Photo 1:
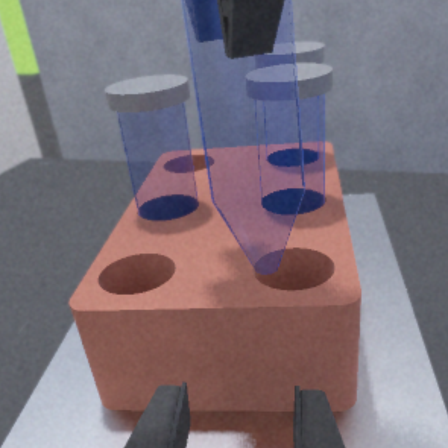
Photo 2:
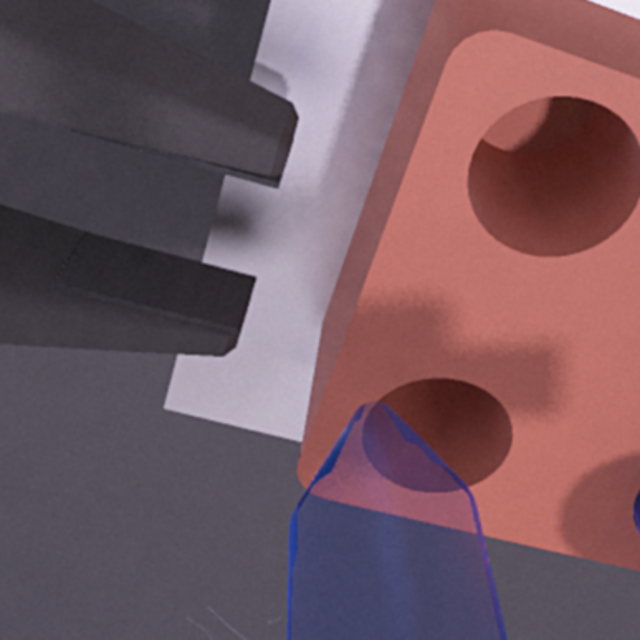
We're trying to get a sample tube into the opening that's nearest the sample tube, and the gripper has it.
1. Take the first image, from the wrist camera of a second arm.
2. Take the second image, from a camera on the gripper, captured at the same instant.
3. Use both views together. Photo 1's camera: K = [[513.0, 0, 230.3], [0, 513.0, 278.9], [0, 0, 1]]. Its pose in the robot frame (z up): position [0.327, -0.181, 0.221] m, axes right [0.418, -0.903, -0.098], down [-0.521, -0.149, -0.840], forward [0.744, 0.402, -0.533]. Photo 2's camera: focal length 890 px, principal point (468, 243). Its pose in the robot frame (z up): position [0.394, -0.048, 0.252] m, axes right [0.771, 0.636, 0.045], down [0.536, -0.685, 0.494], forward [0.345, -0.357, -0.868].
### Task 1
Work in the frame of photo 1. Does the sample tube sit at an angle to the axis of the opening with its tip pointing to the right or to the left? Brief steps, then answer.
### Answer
Tip at (266, 269)
50 mm back along its center line: (246, 95)
If it were straight, that would be at (254, 98)
The difference has a component of 8.1 px to the left
At about 3.97 px/mm, that's 8.1 / 3.97 = 2.0 mm
Its back end leans asin(2.0 / 50) = 2° that way, so its tip points to the right
=> Right

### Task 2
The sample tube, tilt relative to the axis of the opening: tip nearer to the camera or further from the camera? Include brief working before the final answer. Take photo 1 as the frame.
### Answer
Tip at (266, 269)
50 mm back along its center line: (246, 95)
If it were straight, that would be at (254, 98)
The difference has a component of 5.1 px further from the camera
At about 0.95 px/mm, that's 5.1 / 0.95 = 5.4 mm
Its back end leans asin(5.4 / 50) = 6° that way, so its tip points nearer to the camera
=> Nearer

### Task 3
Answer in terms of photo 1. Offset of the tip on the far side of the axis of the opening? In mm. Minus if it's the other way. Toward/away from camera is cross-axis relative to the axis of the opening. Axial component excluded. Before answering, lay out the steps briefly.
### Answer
Photo 1: tip at (266, 269), opening at (293, 267)
Photo 2: tip at (373, 417), opening at (437, 437)
Let g be the gap along the axis, d the offset away from photo 1's camera, and s the offset to the right in photo 1
s ≈ -8.3 mm
In photo 1 it looks -0.3 mm out along the axis: 0.85 g + 0.52 d + 0.02 s = -0.3
In photo 2 it looks -10.2 mm across the axis (right is positive): 0.95 d - 0.31 s = -10.2
Solving: g = 8.1 mm, d = -13.4 mm
=> -13.4

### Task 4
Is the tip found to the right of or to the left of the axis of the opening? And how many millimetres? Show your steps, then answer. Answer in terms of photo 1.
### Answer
Tip at (266, 269), opening at (293, 267)
Gap along the axis ≈ 8.1 mm
Pushed straight in, it lands at (268, 292)
Its miss has a component of 26.4 px to the left
Scale that way ≈ 3.16 px/mm
Offset = 26.4 / 3.16 = 8.4 mm
=> Left, 8.4 mm

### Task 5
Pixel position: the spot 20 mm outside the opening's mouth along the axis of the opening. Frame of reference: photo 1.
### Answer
(291, 212)

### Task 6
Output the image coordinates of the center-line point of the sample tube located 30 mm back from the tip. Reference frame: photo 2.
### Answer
(389, 564)

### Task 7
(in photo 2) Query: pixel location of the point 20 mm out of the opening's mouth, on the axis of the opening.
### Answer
(439, 525)

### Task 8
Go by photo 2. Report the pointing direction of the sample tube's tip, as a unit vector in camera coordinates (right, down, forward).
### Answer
[-0.16, -0.48, 0.86]

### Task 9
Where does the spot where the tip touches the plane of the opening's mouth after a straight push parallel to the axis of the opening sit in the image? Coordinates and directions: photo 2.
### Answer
(375, 385)

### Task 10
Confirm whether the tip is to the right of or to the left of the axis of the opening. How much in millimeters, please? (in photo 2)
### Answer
Left, 10.8 mm

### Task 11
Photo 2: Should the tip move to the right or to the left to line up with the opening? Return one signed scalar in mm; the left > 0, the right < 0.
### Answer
-10.8
